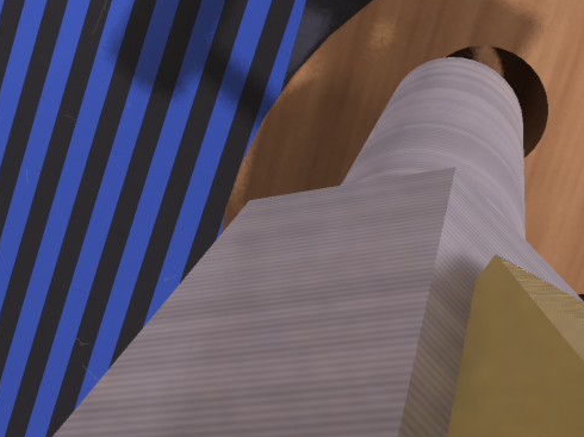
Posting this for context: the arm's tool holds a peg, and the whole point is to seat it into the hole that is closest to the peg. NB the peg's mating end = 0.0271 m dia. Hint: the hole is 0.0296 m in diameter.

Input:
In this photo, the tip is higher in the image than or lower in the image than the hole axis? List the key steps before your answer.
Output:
Tip at (454, 122), hole at (482, 109)
Gap along the axis ≈ 20.2 mm
Pushed straight in, it lands at (457, 100)
Its miss has a component of 8.4 px up in the image
Scale that way ≈ 4.25 px/mm
Offset = 8.4 / 4.25 = 2.0 mm
So: Higher
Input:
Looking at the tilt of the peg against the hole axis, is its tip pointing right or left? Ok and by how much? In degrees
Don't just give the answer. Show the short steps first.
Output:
Tip at (454, 122)
50 mm back along its center line: (421, 251)
If it were straight, that would be at (443, 218)
The difference has a component of 22.7 px left
At about 7.64 px/mm, that's 22.7 / 7.64 = 3.0 mm
Its rear end leans asin(3.0 / 50) = 3° that way, so its tip points right
So: Right, 3°
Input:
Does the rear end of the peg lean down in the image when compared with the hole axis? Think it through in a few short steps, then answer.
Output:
Tip at (454, 122)
50 mm back along its center line: (421, 251)
If it were straight, that would be at (443, 218)
The difference has a component of 35.0 px down in the image
At about 7.34 px/mm, that's 35.0 / 7.34 = 4.8 mm
Its rear end leans asin(4.8 / 50) = 6° that way, so its tip points up in the image
So: Yes
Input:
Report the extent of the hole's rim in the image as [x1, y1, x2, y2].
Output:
[419, 46, 548, 171]
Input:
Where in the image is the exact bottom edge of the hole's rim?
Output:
(481, 171)
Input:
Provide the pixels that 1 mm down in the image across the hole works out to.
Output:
4.3
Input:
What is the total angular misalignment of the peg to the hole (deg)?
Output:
6°
